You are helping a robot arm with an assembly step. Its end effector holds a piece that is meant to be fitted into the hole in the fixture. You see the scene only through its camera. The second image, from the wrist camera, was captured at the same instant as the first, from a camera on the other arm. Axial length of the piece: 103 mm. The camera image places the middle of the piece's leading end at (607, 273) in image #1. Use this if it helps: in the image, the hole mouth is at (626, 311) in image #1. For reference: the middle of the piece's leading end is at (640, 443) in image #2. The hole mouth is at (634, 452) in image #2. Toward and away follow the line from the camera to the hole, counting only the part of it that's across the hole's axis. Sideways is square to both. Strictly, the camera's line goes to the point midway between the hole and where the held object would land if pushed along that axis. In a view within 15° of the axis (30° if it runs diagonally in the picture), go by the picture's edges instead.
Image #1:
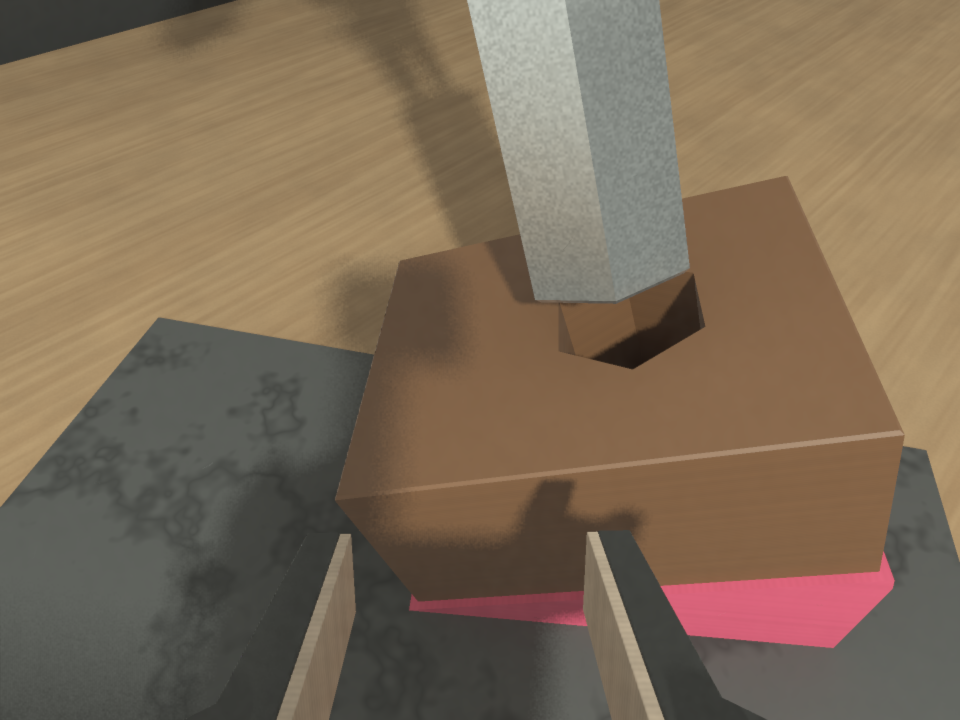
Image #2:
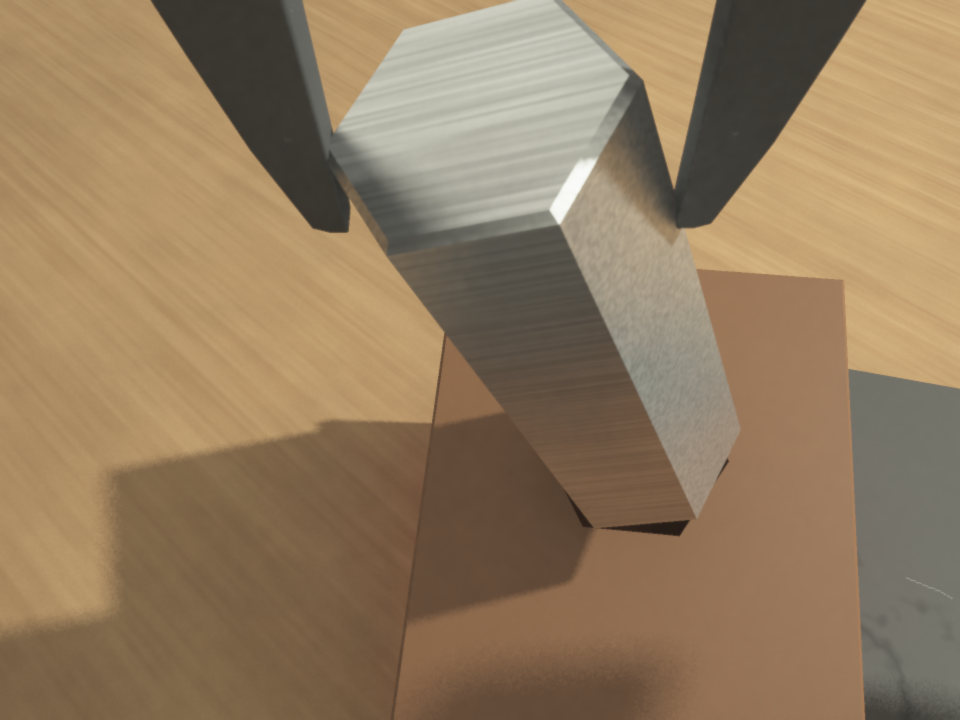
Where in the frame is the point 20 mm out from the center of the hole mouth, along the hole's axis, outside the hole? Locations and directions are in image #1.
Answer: (612, 248)
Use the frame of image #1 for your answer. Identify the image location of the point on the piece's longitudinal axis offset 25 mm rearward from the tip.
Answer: (589, 170)
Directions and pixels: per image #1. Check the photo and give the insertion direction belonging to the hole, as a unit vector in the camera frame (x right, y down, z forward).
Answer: [0.31, 0.68, 0.66]
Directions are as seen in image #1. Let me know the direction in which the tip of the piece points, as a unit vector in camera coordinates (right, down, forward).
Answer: [0.24, 0.87, 0.44]
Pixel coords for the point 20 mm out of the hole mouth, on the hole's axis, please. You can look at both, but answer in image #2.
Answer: (645, 419)
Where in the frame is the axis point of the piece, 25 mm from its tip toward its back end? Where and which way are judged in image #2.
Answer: (614, 392)
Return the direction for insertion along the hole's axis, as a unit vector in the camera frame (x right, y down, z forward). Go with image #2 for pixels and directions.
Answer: [0.04, 0.41, 0.91]
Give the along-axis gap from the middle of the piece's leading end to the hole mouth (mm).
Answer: 13
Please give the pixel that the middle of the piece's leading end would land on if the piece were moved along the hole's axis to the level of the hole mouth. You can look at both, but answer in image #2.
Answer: (634, 463)
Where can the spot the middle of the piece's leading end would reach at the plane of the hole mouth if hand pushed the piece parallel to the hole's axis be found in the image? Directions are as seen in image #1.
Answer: (616, 313)
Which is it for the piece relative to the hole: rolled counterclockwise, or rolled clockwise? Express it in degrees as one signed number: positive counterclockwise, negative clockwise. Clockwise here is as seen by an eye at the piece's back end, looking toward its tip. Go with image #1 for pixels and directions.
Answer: 6
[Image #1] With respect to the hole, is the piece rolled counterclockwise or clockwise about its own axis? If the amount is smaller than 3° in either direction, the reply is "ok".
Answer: counterclockwise
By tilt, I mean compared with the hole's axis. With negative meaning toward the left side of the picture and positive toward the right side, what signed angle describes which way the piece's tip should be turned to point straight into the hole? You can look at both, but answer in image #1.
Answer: +3°
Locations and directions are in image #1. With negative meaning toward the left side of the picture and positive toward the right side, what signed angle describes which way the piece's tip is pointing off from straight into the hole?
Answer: -3°
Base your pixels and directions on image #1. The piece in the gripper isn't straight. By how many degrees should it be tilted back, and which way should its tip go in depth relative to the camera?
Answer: 17°, tip away from the camera
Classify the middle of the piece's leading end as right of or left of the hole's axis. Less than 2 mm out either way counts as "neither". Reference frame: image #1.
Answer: left
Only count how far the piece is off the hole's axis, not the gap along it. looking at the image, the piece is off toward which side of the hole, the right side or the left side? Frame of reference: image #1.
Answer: the left side
